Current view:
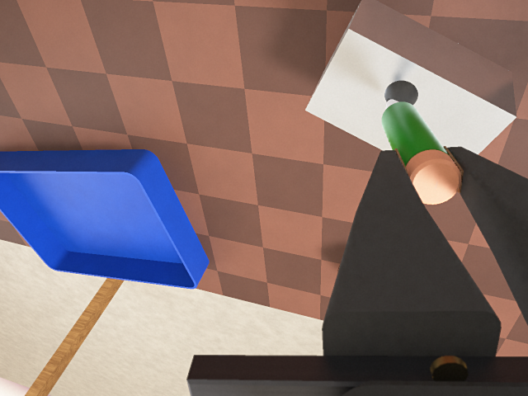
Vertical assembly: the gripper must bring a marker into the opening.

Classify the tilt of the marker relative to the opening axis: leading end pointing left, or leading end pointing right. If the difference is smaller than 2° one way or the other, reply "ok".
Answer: left

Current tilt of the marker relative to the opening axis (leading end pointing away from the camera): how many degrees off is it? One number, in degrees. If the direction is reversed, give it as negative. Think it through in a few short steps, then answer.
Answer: Leading end at (388,99)
50 mm back along its center line: (408,135)
If it were straight, that would be at (372,163)
The difference has a component of 29.8 px closer to the camera
At about 2.04 px/mm, that's 29.8 / 2.04 = 14.6 mm
Its rear end leans asin(14.6 / 50) = 17° that way, so its leading end points farther from the camera
Answer: 17

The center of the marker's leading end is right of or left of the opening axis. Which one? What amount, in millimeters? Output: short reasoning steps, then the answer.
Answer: Leading end at (388,99), opening at (401,95)
Gap along the axis ≈ 5.9 mm
Pushed straight in, it lands at (390,93)
Its miss has a component of 10.8 px left
Scale that way ≈ 2.1 px/mm
Offset = 10.8 / 2.1 = 5.1 mm
Answer: 5.1 mm left

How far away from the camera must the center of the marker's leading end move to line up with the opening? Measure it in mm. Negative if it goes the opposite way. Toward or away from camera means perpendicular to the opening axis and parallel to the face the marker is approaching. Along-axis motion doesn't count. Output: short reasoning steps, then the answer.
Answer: Leading end at (388,99), opening at (401,95)
Gap along the axis ≈ 5.9 mm
Pushed straight in, it lands at (390,93)
Its miss has a component of 0.1 px farther from the camera
Scale that way ≈ 1.83 px/mm
Offset = 0.1 / 1.83 = 0.1 mm
Answer: -0.1

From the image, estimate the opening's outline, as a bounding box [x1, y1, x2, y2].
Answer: [384, 80, 418, 109]

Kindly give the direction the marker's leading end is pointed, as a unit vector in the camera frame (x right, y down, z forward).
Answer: [0.09, -0.47, 0.88]

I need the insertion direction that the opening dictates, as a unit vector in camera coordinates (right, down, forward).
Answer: [0.32, -0.67, 0.67]

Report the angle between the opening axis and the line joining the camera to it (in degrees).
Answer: 31

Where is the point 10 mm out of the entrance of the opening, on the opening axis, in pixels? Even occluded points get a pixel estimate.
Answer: (398,106)
